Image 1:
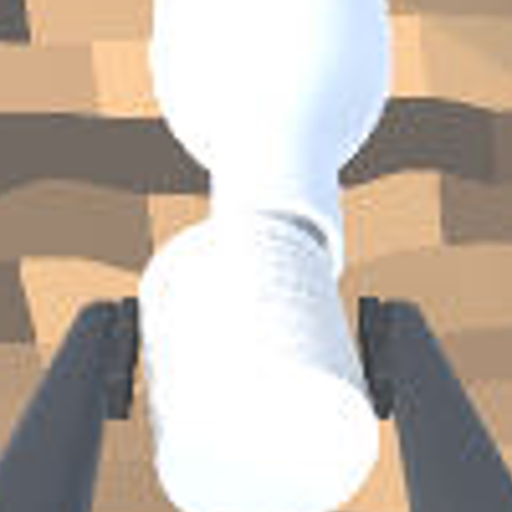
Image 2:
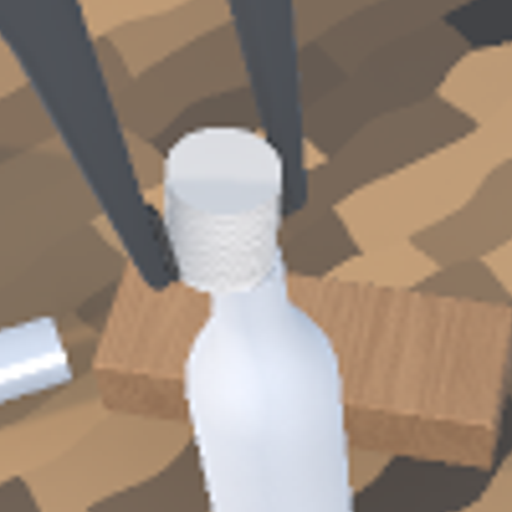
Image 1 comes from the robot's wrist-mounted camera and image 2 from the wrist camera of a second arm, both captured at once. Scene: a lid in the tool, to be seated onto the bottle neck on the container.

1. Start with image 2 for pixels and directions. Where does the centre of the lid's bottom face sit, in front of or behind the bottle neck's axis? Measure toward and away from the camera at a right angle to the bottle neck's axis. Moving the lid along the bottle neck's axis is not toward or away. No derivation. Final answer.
in front
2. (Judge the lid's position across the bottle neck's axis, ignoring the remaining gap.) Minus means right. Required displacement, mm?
-4 mm
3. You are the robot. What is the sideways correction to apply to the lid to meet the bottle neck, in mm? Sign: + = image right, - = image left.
+4 mm
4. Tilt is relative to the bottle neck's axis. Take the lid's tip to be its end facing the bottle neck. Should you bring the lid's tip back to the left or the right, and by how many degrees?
The right, 7.5°
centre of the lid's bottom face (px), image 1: [236, 293]
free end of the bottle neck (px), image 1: [277, 257]
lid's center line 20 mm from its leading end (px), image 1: [267, 445]
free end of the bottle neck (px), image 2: [243, 259]
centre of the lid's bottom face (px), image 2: [220, 251]
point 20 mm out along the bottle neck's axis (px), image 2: [232, 189]
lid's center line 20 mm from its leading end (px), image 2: [223, 173]
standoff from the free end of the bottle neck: 6 mm
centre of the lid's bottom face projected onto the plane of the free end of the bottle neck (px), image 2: [223, 270]
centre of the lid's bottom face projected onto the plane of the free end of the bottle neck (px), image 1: [236, 257]
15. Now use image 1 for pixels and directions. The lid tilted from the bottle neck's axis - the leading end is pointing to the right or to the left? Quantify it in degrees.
left, 7.7 deg
